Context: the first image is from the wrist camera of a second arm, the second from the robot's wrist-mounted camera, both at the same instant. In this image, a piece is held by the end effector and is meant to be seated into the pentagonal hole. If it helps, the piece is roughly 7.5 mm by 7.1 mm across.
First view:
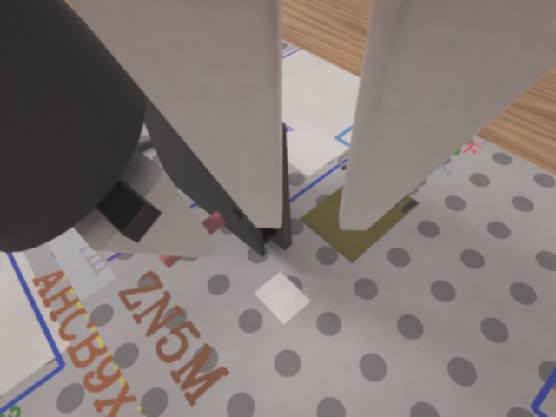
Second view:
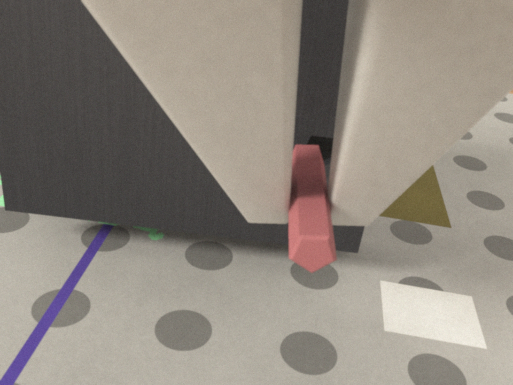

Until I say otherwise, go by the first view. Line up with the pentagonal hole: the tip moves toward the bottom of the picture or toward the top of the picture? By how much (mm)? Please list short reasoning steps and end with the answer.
Tip at (221, 217), pentagonal hole at (238, 214)
Gap along the axis ≈ 7.5 mm
Pushed straight in, it lands at (232, 208)
Its miss has a component of 8.0 px toward the top of the picture
Scale that way ≈ 2.03 px/mm
Offset = 8.0 / 2.03 = 3.9 mm
Answer: 3.9 mm down

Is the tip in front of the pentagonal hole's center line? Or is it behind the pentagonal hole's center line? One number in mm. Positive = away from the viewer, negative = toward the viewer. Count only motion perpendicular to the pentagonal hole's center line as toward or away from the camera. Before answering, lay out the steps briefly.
The first view: tip at (221, 217), pentagonal hole at (238, 214)
The second view: tip at (306, 158), pentagonal hole at (320, 151)
Let g be the gap along the axis, d the offset away from the first view's camera, and s the offset downward in the first view
s ≈ -4.0 mm
In the first view it looks 7.3 mm out along the axis: 0.94 g + 0.34 d = 7.3
In the second view it looks -3.0 mm across the axis (right is positive): -0.77 d + 0.64 s = -3.0
Solving: g = 7.6 mm, d = 0.6 mm
Answer: 0.6

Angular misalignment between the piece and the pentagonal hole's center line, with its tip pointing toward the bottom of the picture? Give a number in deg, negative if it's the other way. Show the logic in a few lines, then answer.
Tip at (221, 217)
30 mm back along its center line: (170, 256)
If it were straight, that would be at (171, 257)
The difference has a component of 0.8 px toward the top of the picture
At about 2.23 px/mm, that's 0.8 / 2.23 = 0.4 mm
Its tail end leans asin(0.4 / 30) = 1° that way, so its tip points toward the bottom of the picture
Answer: 1

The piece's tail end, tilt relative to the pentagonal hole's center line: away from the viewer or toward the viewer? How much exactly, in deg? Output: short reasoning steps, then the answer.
If it were straight, the piece would be seen about 73° from end-on
It's seen about 72° from end-on
Its tail end leans 73 - 72 = 1° toward the viewer, so its tip points away from the viewer
Answer: 1 degree toward

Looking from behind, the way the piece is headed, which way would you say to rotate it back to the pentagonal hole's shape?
Clockwise.

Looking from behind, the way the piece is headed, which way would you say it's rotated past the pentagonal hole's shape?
Counterclockwise.
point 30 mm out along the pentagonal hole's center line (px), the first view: (190, 253)
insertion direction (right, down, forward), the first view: [0.69, -0.59, 0.42]
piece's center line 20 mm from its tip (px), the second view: (309, 207)
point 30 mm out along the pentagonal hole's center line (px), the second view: (328, 228)
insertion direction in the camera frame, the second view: [0.05, -0.51, 0.86]
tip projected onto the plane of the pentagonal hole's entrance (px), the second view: (305, 142)

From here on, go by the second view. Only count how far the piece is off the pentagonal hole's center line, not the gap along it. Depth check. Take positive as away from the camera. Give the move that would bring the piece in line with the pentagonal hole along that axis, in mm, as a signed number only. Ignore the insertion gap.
+2.6

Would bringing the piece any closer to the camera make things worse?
Yes
